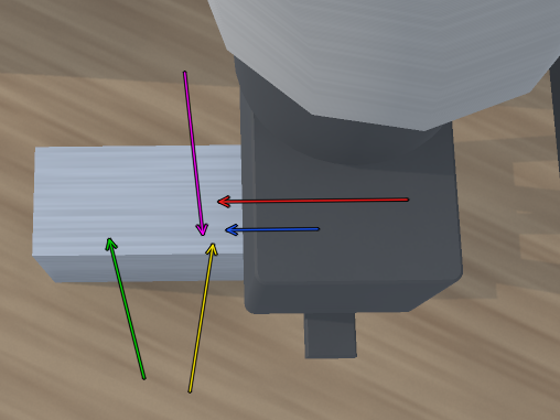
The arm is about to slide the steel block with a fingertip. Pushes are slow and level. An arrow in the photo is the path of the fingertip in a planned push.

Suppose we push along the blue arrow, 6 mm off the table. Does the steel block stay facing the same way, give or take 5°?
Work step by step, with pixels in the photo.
The push goes from (318, 228) to (227, 230).
In the photo, it goes mostly left.
The center of mass is at (149, 217). Projected to the push's height, it's at (152, 230).
The push's line passes through the center of mass.
Pushing left, through the center of mass, slides it with almost no turn.
Answer: Yes.
